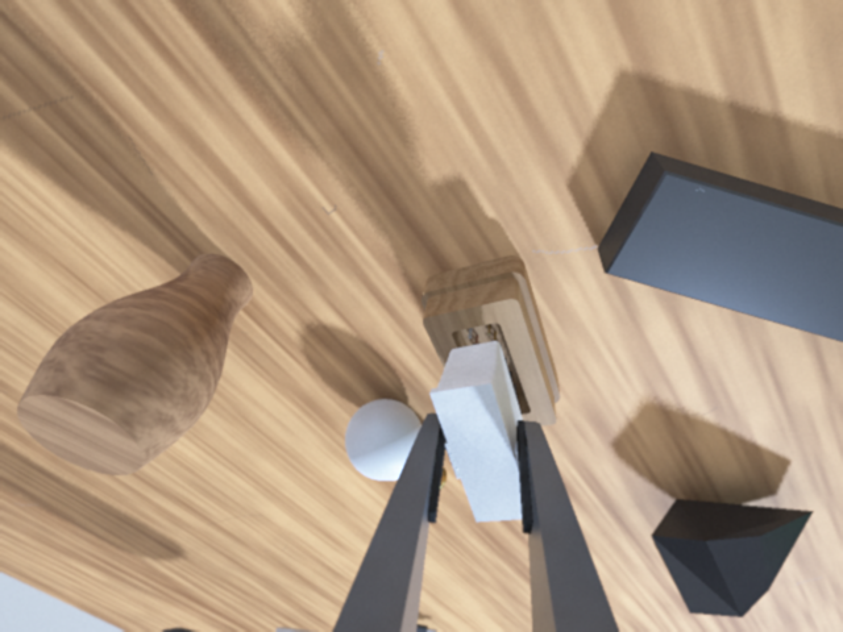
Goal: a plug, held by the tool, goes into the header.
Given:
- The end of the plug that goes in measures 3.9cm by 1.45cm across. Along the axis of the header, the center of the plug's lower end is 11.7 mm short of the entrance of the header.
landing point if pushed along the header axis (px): (493, 374)
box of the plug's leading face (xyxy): [449, 339, 532, 458]
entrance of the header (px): (493, 374)

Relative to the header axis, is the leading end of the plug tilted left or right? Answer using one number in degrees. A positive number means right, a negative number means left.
+4
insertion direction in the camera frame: [0.15, -0.61, 0.78]

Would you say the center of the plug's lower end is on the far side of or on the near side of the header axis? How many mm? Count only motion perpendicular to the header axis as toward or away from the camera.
0.0 mm

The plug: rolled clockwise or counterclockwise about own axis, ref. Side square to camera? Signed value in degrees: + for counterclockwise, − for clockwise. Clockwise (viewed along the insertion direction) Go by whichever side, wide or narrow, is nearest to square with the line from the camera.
+23
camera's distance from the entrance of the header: 14.7 cm
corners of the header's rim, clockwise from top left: (450, 332), (499, 322), (532, 413), (488, 419)
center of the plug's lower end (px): (492, 403)

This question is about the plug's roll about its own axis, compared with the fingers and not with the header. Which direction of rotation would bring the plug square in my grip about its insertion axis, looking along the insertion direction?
Clockwise

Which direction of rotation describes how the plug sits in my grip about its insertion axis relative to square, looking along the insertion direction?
Counterclockwise

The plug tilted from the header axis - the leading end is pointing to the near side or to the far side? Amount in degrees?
far side, 14 deg

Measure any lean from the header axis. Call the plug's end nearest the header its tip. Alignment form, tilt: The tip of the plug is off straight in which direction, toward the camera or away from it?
The tip is off straight by 14° away from the camera.
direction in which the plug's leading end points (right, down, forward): [0.23, -0.40, 0.89]
